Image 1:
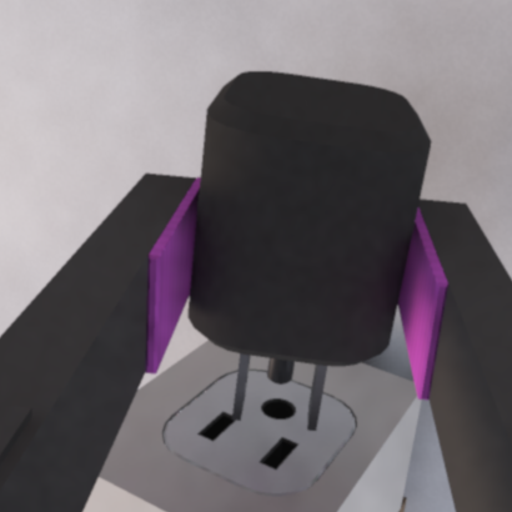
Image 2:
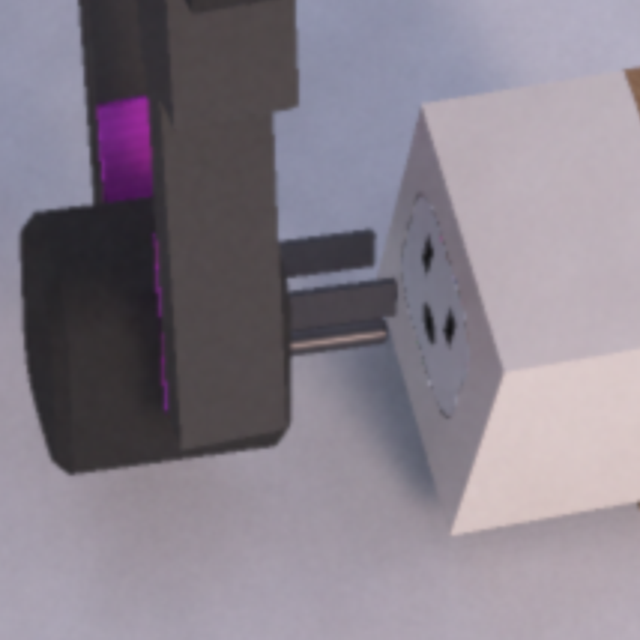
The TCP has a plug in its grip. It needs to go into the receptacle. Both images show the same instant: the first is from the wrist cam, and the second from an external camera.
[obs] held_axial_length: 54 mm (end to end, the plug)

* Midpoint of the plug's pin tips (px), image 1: [277, 397]
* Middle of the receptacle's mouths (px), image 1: [262, 424]
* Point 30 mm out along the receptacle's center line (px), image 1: [279, 276]
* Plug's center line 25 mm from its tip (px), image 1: [296, 271]
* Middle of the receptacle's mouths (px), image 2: [434, 306]
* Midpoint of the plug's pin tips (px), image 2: [385, 298]
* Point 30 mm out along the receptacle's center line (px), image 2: [244, 339]
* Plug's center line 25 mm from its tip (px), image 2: [226, 319]
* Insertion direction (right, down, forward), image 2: [0.98, -0.16, 0.12]
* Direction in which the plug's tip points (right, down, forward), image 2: [0.99, -0.12, 0.10]
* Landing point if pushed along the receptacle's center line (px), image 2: [430, 290]
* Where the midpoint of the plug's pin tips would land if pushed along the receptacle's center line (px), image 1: [273, 431]
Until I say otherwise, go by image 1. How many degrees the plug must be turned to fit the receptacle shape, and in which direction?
25.7° clockwise
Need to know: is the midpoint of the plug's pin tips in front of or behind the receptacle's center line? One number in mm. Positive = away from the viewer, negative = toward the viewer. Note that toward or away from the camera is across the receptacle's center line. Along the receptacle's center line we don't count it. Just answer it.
-2
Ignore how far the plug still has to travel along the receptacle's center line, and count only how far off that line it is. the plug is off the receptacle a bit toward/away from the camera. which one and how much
toward, 2 mm
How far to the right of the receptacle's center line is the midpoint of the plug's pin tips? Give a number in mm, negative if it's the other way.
2
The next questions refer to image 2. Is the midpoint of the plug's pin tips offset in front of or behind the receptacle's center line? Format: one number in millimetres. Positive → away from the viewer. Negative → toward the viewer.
1
